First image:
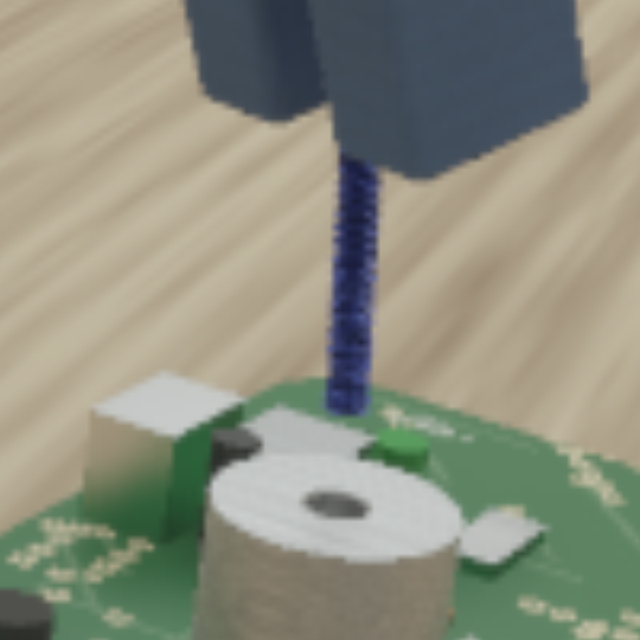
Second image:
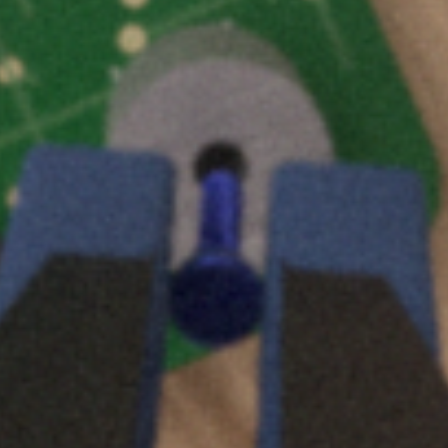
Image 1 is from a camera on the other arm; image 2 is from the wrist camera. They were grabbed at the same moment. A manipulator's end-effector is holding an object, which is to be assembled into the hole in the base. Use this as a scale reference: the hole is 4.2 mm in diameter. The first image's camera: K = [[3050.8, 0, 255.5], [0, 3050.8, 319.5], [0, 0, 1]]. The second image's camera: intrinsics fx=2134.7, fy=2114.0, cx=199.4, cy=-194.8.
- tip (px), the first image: [346, 410]
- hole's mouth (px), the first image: [336, 504]
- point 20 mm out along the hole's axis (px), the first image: [379, 210]
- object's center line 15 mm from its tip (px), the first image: [359, 182]
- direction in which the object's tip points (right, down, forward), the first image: [-0.04, 0.95, 0.31]
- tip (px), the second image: [222, 191]
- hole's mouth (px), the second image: [221, 170]
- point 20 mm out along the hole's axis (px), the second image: [239, 241]
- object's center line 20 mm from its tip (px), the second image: [216, 283]
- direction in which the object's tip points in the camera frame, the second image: [0.03, -0.10, 0.99]
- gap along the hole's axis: 6.5 mm
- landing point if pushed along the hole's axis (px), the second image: [217, 170]
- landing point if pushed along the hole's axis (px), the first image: [333, 502]
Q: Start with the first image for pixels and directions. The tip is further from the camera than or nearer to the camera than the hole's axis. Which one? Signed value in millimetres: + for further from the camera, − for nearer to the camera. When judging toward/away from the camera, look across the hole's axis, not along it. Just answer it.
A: +0.2
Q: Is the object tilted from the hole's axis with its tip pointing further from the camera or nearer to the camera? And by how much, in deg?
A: nearer, 2°
